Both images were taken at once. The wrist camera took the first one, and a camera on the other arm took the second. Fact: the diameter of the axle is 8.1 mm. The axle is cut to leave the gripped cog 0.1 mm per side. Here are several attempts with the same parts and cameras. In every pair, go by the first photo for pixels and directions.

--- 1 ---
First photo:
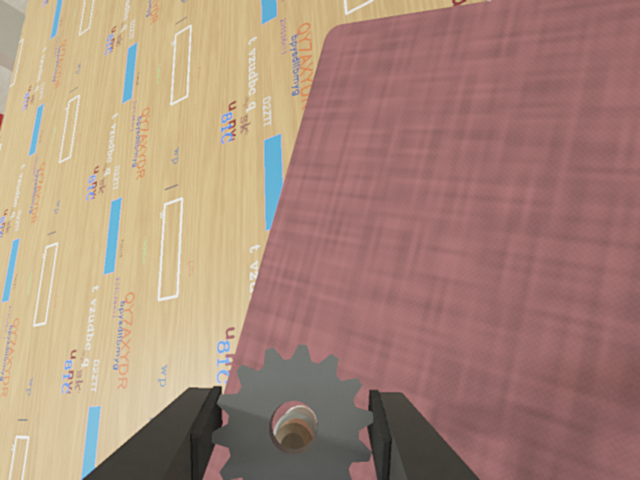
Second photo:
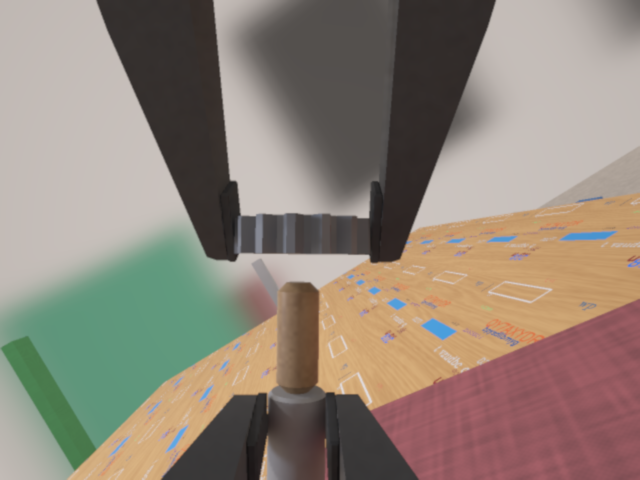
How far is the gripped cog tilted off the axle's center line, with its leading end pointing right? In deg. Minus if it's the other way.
0

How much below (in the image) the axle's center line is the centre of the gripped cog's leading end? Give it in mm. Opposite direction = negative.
-4.3

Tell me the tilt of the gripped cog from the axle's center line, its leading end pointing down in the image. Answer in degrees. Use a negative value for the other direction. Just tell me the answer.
0

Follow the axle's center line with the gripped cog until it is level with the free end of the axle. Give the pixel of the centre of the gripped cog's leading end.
(295,422)

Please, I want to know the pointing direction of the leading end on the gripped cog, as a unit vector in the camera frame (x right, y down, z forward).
[-0.01, 0.34, 0.94]

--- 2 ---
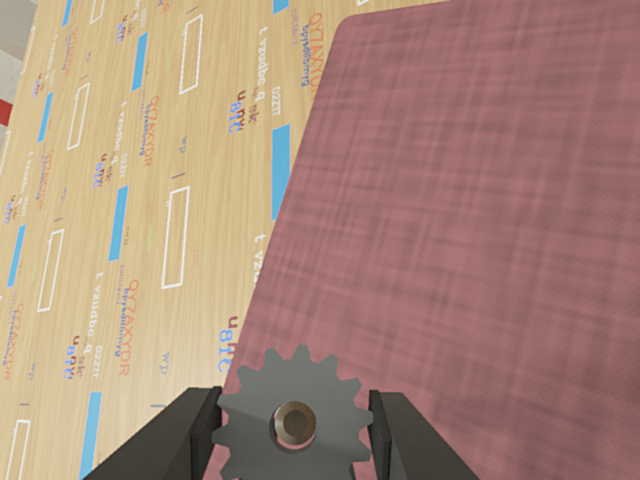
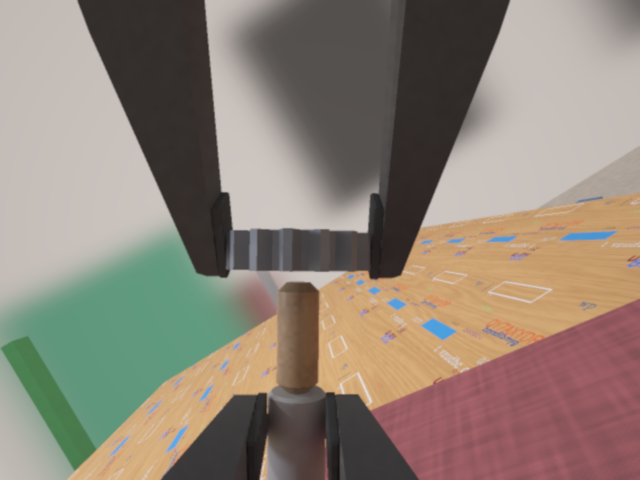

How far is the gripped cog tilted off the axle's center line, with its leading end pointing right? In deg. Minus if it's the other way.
0

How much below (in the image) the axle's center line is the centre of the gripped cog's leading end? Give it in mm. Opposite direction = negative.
0.0

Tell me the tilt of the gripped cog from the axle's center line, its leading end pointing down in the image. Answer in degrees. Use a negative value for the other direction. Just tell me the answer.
0

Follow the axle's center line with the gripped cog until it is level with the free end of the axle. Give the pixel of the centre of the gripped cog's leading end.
(295,423)

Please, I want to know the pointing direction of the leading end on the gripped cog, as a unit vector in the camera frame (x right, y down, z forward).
[-0.01, 0.35, 0.94]

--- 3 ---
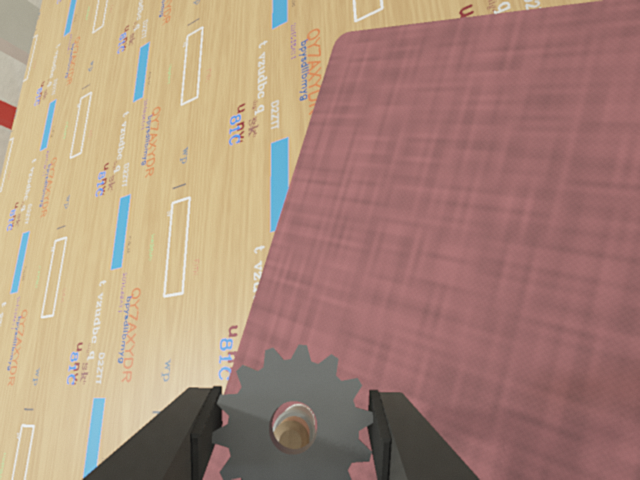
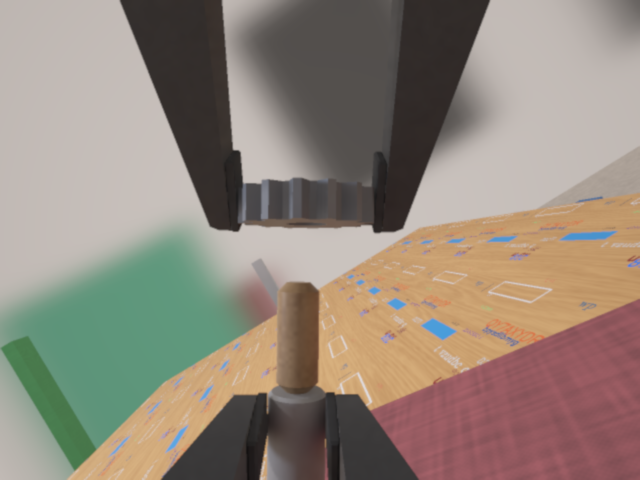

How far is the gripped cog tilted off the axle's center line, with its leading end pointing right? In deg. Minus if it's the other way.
0

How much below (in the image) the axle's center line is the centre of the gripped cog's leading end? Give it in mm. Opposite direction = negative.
-4.2

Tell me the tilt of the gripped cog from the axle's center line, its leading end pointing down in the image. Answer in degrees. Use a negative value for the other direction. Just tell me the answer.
0

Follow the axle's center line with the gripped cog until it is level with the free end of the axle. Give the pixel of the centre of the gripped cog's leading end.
(296,420)

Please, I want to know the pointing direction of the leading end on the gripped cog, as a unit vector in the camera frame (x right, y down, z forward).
[-0.01, 0.34, 0.94]
